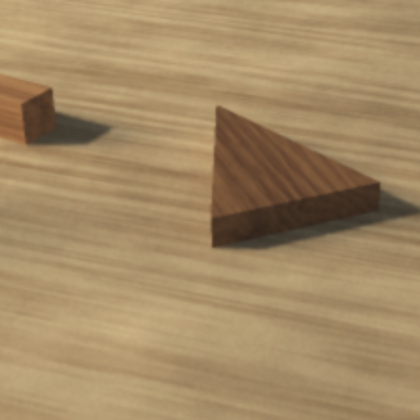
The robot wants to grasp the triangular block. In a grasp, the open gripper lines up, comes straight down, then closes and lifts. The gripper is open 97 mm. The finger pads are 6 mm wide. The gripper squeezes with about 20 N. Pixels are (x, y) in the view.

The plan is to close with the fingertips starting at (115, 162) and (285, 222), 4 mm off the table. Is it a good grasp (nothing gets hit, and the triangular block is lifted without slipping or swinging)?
No.
